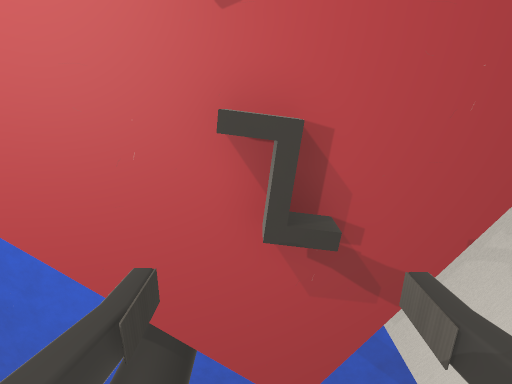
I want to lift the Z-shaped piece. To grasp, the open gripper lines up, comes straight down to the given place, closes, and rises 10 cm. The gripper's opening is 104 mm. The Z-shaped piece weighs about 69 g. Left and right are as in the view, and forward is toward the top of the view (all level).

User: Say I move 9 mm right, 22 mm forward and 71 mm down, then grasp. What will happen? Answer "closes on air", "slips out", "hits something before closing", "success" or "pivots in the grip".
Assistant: closes on air
